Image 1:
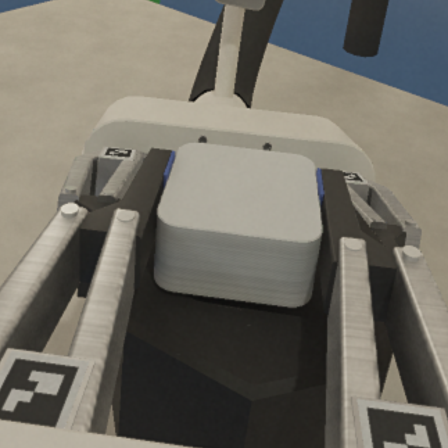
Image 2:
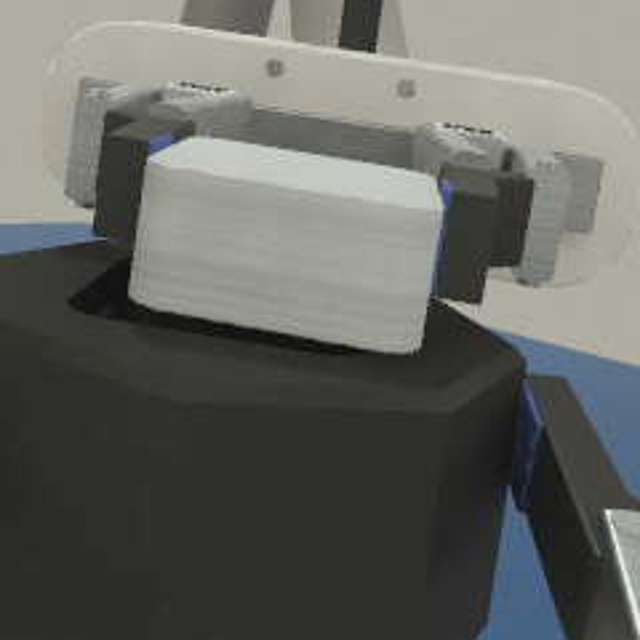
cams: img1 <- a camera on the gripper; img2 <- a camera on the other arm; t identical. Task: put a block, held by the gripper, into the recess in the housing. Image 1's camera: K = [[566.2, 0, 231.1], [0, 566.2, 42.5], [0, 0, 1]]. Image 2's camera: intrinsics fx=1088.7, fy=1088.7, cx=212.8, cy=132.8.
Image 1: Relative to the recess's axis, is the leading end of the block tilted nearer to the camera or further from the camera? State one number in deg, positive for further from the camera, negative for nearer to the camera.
-0.9

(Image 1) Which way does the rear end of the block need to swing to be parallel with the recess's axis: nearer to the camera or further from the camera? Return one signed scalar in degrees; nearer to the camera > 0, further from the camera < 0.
0.9

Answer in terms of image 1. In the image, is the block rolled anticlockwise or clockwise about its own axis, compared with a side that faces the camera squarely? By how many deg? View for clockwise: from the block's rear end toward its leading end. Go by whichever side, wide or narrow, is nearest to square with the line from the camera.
0.0°

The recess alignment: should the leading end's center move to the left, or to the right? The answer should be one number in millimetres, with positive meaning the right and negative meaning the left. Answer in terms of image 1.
8.7

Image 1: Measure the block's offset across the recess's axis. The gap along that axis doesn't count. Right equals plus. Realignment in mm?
8.7 mm
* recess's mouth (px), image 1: [262, 252]
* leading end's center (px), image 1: [236, 245]
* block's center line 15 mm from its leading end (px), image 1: [240, 206]
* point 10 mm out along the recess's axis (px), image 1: [266, 227]
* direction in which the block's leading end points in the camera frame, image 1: [-0.09, 0.94, 0.33]
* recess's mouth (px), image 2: [230, 300]
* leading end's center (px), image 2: [282, 296]
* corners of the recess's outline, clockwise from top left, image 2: [53, 309], [128, 254], [373, 293], [368, 362]
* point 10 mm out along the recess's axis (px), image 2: [237, 244]
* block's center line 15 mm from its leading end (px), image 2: [295, 212]
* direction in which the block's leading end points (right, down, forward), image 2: [-0.14, 0.98, 0.11]
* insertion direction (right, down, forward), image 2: [-0.12, 0.99, 0.09]
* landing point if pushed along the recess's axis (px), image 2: [280, 307]
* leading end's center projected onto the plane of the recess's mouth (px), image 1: [235, 250]
